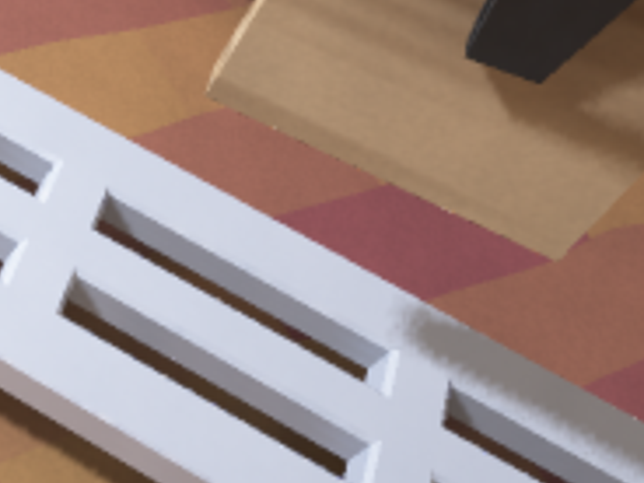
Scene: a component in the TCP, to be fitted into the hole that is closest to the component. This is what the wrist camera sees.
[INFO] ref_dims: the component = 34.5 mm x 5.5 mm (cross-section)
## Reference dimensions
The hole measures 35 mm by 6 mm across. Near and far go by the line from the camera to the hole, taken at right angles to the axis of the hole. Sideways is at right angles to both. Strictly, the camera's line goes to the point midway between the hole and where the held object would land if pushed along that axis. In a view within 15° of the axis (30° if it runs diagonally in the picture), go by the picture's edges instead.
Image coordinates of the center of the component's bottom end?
[377, 159]
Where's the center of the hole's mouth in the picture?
[243, 287]
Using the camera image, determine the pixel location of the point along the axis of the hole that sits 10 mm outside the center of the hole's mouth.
[287, 244]
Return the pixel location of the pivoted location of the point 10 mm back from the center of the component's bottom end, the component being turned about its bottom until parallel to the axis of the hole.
[436, 102]
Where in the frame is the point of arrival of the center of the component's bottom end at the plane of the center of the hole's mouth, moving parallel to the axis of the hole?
[232, 302]
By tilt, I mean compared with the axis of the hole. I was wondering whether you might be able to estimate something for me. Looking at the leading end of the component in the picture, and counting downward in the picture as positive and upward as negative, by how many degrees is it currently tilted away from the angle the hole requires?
+6°
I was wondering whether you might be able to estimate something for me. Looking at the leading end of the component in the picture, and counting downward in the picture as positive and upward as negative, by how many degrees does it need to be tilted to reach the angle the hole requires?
-6°
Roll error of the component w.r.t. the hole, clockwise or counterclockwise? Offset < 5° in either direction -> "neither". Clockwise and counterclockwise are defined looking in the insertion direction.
neither
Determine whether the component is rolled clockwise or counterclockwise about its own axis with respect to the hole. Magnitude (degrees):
0°
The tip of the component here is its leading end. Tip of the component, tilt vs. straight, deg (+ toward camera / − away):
4°
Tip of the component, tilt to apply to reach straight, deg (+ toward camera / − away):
-4°
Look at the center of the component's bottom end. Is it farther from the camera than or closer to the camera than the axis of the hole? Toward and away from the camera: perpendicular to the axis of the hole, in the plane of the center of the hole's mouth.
Closer
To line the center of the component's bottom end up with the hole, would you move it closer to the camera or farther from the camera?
Farther
